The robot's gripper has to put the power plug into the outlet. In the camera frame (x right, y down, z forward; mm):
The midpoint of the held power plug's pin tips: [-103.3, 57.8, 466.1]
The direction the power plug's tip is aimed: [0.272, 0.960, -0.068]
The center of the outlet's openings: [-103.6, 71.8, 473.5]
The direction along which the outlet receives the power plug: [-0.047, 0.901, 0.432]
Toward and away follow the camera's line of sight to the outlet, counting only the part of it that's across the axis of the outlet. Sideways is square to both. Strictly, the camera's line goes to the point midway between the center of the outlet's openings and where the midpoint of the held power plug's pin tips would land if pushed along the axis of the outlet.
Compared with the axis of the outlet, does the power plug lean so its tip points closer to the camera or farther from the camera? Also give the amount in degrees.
33° closer
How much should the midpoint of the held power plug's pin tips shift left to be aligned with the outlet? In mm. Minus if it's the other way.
-0.5
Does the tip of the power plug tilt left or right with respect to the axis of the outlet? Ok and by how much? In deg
11° right
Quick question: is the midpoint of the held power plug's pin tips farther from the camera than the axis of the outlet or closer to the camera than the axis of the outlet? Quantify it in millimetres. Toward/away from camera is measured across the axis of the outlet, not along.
0.5 mm closer
